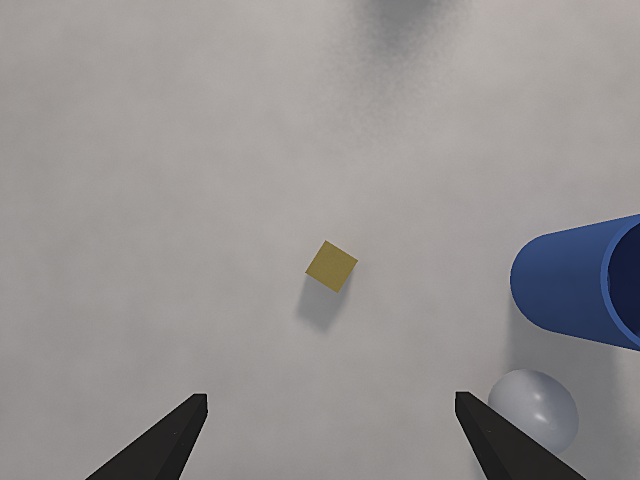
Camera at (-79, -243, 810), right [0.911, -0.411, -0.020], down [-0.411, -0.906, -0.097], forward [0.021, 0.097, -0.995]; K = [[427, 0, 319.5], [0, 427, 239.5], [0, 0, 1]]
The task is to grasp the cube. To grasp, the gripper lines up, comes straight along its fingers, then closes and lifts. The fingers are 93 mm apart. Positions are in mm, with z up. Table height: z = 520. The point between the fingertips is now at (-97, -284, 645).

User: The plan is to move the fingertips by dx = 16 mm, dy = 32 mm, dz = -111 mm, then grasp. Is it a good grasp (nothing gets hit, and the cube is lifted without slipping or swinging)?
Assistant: No.
